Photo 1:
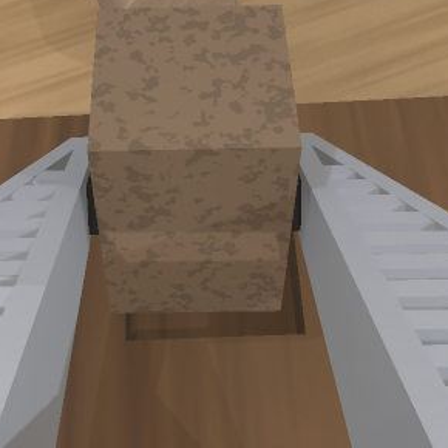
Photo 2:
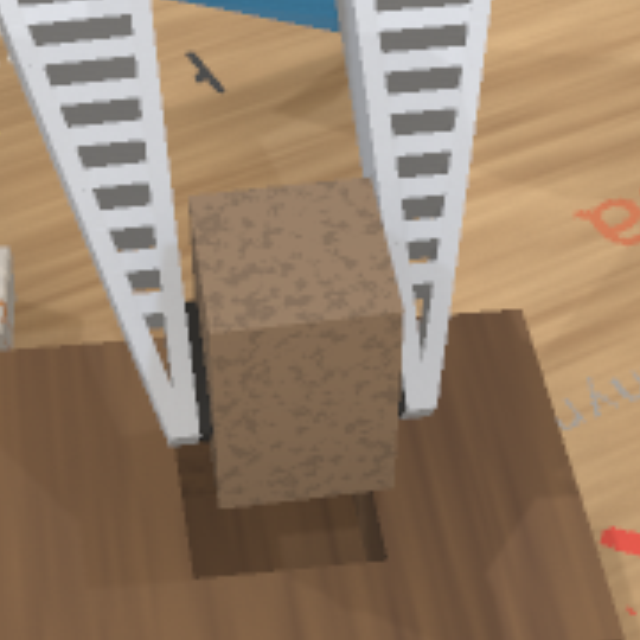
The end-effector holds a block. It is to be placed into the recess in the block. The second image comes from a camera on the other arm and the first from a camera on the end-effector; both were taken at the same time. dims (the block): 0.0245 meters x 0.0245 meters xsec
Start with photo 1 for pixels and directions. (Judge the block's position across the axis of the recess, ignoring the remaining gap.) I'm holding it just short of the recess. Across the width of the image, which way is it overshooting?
To the left.

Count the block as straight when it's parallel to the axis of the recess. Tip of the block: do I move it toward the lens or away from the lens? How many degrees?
Away from the lens, 2°

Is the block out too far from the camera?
No

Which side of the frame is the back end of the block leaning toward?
Right

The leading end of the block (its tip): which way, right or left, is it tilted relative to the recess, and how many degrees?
Left, 3°

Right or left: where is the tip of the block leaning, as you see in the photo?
left
